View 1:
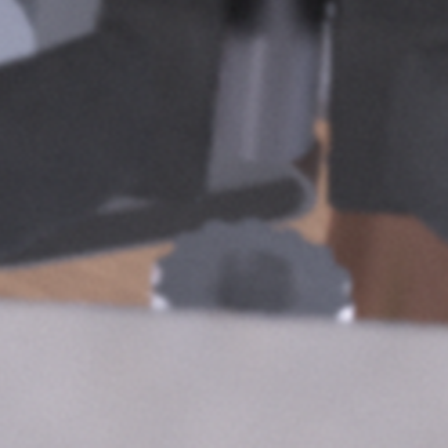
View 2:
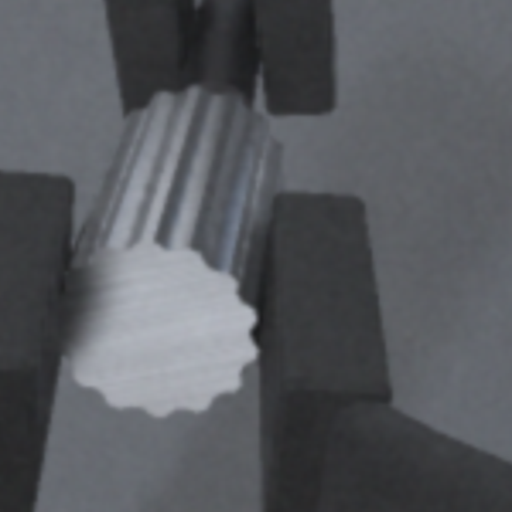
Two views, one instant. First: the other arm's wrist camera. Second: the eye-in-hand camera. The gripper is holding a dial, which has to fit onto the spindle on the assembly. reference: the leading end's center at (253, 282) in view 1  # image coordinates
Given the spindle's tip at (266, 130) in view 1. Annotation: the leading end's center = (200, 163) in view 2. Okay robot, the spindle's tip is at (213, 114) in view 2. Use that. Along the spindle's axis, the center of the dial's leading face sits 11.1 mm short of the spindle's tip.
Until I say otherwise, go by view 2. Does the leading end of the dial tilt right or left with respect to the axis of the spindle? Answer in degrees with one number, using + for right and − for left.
3
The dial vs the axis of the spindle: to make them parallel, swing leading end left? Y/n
Yes
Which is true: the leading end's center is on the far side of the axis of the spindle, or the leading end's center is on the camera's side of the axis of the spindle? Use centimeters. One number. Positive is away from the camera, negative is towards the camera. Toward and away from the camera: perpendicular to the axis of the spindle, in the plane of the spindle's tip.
-0.19
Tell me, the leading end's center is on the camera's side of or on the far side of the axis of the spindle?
Camera's side
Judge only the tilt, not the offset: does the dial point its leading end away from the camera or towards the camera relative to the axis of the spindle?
Away
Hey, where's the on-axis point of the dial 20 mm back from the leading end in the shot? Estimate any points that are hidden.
(160, 304)
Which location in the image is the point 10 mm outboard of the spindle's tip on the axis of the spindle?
(202, 176)
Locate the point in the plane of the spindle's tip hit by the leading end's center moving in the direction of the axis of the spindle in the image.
(212, 96)
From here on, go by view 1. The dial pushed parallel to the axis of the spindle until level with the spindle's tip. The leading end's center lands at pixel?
(266, 148)
